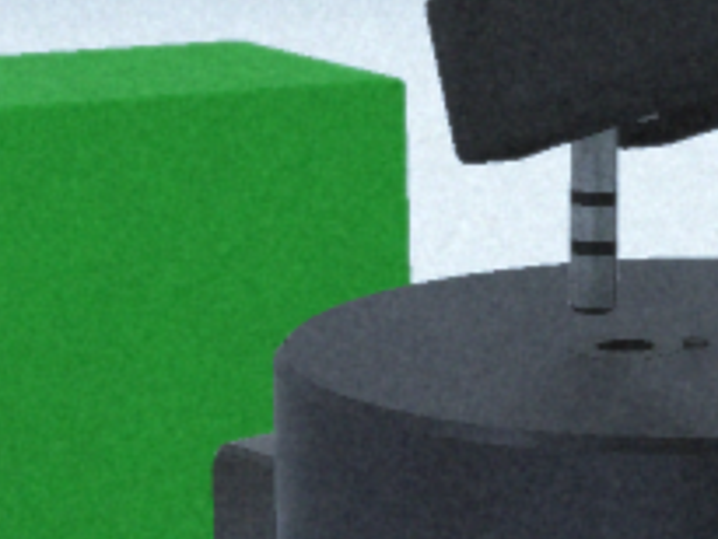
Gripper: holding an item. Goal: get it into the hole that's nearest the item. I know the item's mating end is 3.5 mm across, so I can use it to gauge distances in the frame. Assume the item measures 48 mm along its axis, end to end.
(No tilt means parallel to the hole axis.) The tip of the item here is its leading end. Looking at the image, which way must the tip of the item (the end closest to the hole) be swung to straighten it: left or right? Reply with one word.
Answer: right

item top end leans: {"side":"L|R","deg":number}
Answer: {"side":"R","deg":3}

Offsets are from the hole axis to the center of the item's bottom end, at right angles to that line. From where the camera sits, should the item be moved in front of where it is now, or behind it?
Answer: in front

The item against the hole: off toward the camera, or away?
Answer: away

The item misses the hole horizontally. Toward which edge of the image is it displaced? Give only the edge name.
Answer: left

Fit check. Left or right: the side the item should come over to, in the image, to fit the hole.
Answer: Right
